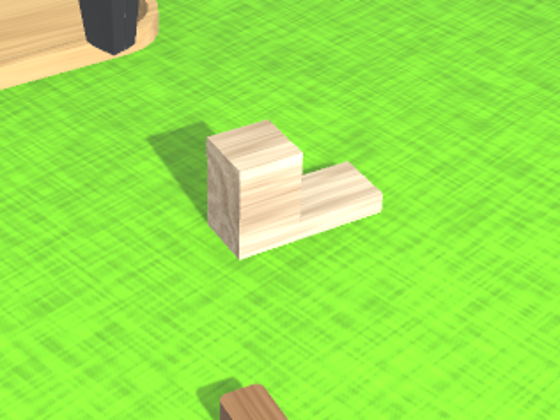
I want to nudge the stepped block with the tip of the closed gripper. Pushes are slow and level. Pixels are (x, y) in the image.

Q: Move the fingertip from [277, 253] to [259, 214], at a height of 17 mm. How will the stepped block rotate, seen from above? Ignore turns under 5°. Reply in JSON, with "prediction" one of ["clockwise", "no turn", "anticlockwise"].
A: {"prediction": "clockwise"}
